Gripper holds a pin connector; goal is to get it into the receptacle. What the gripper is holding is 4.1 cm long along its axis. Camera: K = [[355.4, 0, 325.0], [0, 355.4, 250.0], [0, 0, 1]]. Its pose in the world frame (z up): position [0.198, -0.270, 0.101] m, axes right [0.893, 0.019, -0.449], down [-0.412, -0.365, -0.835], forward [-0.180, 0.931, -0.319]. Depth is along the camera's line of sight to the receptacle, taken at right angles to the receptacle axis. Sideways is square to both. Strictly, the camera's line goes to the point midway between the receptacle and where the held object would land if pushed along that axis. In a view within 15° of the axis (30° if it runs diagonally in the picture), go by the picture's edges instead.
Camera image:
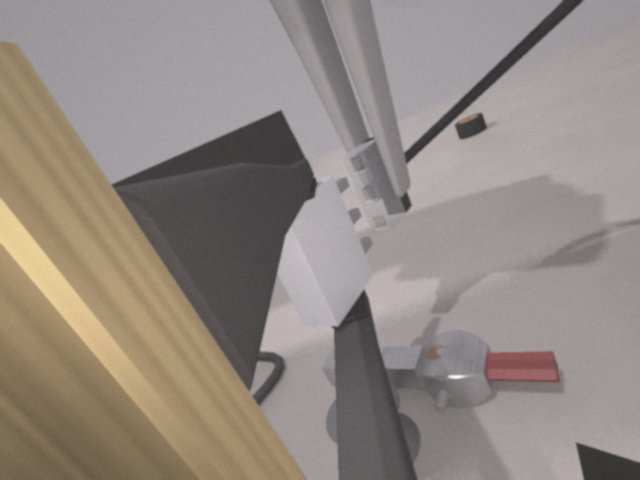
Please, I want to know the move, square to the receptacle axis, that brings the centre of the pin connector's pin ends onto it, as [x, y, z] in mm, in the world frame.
[1.5, -1.0, 2.4]
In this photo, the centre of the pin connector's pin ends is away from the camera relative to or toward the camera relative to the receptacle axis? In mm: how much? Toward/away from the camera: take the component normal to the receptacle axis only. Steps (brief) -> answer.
Tip at (356, 212), receptacle at (367, 195)
Gap along the axis ≈ 9.2 mm
Pushed straight in, it lands at (366, 201)
Its miss has a component of 5.7 px away from the camera
Scale that way ≈ 2.16 px/mm
Offset = 5.7 / 2.16 = 2.6 mm
Answer: 2.6 mm away
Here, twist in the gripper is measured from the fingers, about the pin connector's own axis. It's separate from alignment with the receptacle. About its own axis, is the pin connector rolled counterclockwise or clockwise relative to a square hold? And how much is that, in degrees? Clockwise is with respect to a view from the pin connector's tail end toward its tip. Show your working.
Across its tip, its midline runs from (342, 177) to (368, 245)
Square in the fingers, that would run from (342, 177) to (368, 245)
So it's rolled about 0°
Answer: 0°
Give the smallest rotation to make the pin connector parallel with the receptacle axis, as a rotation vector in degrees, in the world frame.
[1, 0, -2]
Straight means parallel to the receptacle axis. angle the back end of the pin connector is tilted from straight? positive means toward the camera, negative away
+2°
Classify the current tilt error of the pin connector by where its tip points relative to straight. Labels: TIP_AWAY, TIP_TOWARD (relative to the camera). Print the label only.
TIP_AWAY
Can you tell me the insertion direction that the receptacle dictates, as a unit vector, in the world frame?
[0.54, 0.84, -0.01]
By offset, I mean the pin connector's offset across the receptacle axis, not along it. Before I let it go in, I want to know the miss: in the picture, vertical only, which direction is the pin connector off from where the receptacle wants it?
Down
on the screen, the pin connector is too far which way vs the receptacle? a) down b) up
a
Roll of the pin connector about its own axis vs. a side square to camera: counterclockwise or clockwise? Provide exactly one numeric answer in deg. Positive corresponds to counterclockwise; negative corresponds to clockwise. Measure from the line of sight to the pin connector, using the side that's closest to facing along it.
-29
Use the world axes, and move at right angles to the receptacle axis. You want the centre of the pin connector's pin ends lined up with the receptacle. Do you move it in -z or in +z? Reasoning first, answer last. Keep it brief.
Move down in the image ≈ -1.5 mm, along [0.34, -0.23, -0.91]
Move away from the camera ≈ -2.7 mm, along [-0.77, 0.49, -0.40]
z: -1.5 × -0.91 + -2.7 × -0.4 = 2.4 mm
Answer: +z
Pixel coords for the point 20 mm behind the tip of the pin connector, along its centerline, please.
(330, 238)
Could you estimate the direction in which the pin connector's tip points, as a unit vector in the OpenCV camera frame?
[0.48, -0.51, 0.72]
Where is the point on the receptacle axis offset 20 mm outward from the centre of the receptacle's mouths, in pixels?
(343, 219)
